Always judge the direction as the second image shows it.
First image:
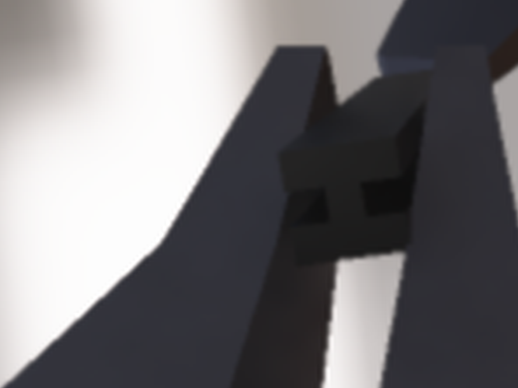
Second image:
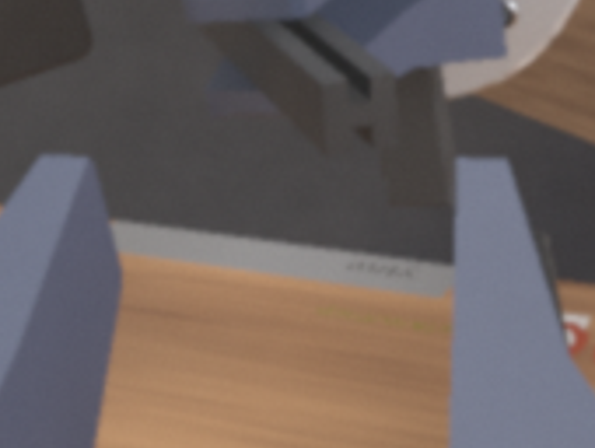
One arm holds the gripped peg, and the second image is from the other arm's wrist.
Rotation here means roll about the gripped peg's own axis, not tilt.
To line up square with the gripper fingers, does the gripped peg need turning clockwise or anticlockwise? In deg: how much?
anticlockwise, 8 degrees
